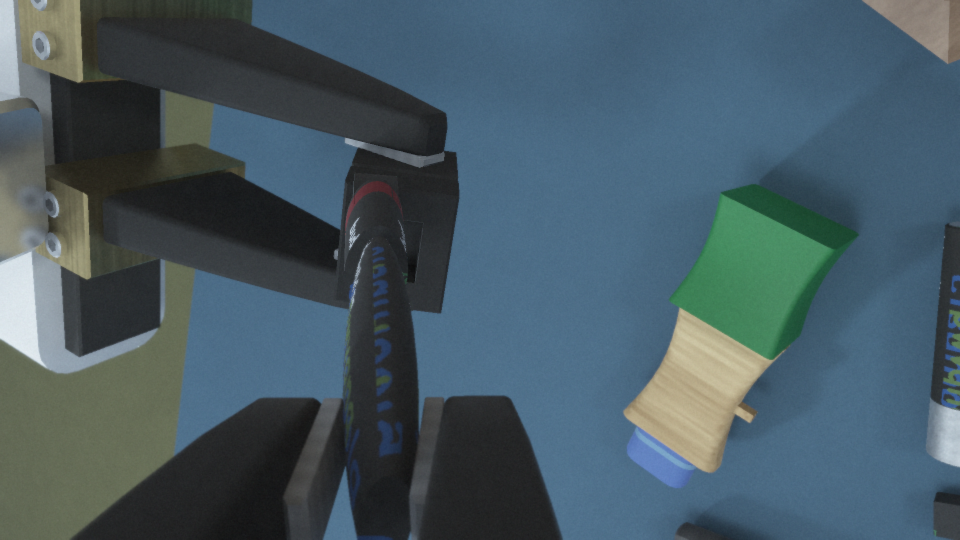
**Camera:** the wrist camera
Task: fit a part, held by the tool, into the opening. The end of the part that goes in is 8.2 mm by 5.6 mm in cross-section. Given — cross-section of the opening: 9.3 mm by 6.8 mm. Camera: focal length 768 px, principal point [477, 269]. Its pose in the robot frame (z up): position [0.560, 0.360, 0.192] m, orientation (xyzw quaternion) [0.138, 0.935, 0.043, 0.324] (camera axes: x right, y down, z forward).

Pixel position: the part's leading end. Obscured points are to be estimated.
[373, 200]
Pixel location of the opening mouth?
[394, 250]
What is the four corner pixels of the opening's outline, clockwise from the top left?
[374, 216], [422, 223], [414, 283], [367, 277]
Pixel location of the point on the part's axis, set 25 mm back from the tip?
[377, 303]
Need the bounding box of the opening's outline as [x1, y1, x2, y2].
[367, 216, 422, 283]
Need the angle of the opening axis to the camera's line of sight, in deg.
22
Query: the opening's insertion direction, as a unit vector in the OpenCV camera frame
[-0.04, -0.40, 0.92]
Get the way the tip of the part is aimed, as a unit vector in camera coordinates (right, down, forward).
[-0.13, -0.52, 0.85]
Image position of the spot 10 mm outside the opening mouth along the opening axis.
[390, 279]
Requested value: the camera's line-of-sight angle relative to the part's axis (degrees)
26
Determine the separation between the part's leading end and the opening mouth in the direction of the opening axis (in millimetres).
1.7
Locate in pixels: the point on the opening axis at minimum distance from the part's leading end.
[394, 255]
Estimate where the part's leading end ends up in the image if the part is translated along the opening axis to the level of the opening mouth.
[374, 196]
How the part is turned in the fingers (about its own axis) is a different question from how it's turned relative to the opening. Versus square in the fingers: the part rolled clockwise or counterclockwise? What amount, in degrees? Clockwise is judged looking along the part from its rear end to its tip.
10 deg clockwise
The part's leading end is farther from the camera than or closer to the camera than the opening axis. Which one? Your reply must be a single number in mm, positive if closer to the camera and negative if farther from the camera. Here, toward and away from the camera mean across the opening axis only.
7.3
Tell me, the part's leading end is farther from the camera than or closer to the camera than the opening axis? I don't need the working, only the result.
Closer
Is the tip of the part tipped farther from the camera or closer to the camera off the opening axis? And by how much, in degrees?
7 deg closer
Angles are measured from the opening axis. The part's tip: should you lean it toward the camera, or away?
away
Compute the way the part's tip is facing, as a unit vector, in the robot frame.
[0.50, -0.54, -0.68]
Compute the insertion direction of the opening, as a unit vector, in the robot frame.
[0.51, -0.40, -0.76]
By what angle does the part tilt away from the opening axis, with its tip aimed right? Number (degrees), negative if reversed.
-7
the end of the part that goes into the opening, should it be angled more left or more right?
right
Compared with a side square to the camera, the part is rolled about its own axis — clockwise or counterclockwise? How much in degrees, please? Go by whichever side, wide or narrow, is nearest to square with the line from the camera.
6 deg clockwise
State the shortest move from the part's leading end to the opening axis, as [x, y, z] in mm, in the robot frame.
[1.9, 7.7, -2.8]
